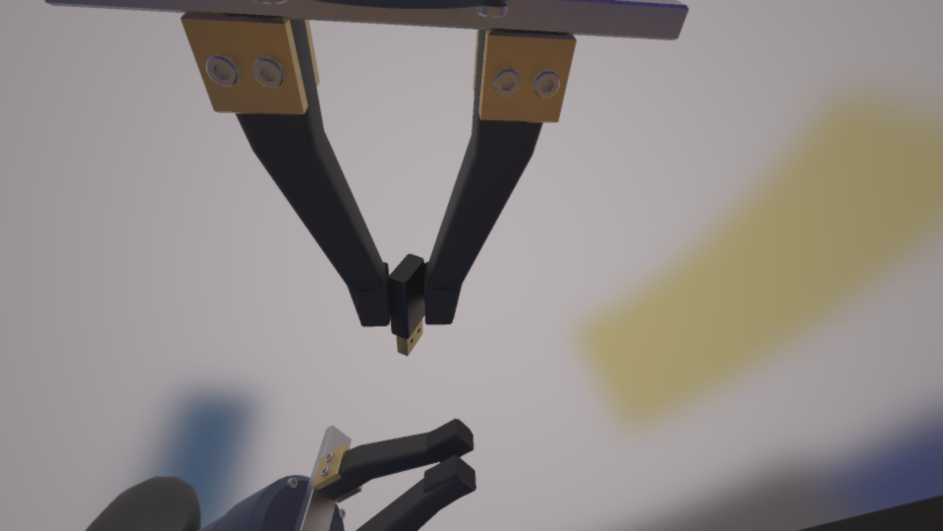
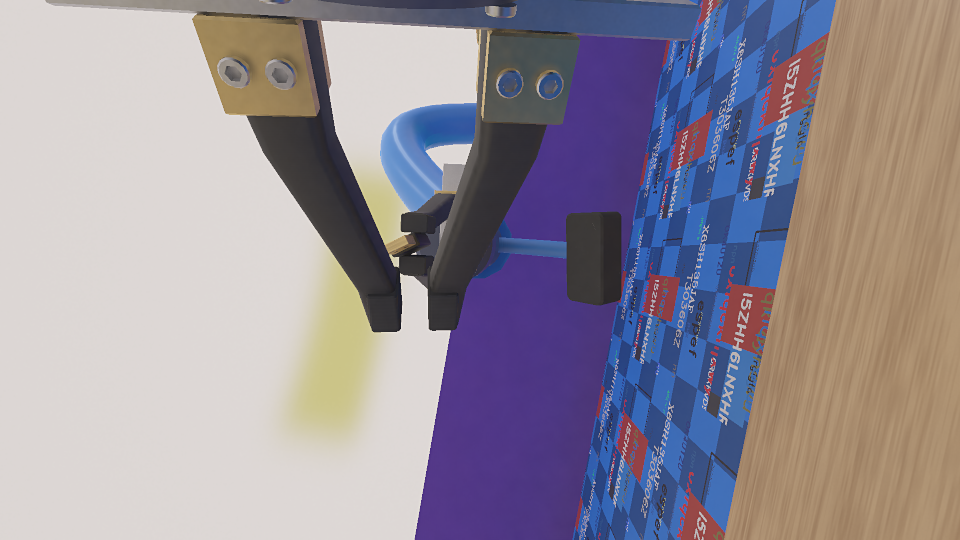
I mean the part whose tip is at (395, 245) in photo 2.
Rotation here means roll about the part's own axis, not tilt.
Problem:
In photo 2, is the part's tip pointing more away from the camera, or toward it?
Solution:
toward
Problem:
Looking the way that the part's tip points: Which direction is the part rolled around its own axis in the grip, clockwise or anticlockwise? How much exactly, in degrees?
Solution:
28° clockwise
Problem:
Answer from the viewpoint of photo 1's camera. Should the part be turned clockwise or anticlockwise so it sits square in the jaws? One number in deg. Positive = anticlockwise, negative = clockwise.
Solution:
28
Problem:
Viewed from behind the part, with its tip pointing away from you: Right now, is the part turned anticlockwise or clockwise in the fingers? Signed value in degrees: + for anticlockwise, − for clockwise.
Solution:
-28
